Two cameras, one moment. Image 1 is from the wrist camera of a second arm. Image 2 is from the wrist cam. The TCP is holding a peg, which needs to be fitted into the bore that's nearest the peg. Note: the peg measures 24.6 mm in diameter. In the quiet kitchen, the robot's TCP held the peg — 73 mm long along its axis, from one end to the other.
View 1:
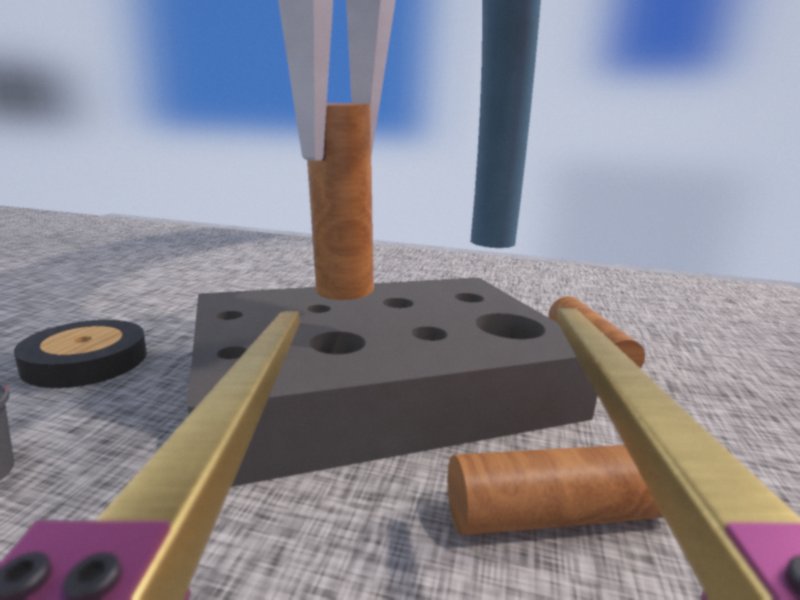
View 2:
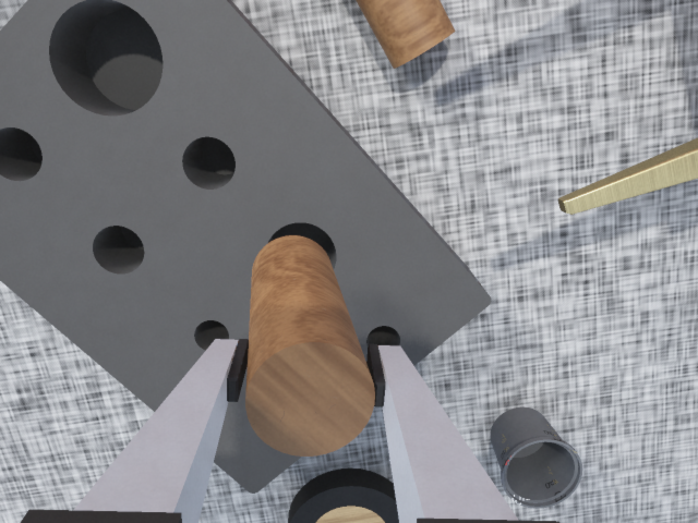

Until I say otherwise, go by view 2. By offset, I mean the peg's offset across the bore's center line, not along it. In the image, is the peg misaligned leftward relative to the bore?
Yes
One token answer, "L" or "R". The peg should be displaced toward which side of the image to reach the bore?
R
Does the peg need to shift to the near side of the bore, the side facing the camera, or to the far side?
far
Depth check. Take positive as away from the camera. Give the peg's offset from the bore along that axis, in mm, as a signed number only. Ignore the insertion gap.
-2
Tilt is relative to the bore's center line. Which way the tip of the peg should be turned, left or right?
It should be turned to the right.
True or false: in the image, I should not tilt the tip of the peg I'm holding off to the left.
True
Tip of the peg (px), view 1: (345, 288)
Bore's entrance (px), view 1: (337, 342)
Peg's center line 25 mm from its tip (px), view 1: (342, 231)
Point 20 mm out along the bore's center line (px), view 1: (338, 299)
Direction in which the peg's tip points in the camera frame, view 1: [-0.01, 0.91, 0.41]
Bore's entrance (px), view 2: (300, 257)
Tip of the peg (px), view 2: (292, 274)
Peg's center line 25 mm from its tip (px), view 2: (297, 304)
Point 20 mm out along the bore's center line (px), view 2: (298, 276)
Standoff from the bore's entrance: 25 mm
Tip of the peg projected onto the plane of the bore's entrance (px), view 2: (295, 250)
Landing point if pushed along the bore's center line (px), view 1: (344, 342)
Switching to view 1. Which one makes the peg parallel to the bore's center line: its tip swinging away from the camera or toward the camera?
Toward
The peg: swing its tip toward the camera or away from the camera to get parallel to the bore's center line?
Toward
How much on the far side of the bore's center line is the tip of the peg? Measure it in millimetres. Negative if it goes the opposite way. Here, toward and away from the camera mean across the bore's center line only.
0
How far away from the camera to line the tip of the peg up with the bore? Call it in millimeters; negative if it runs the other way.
0
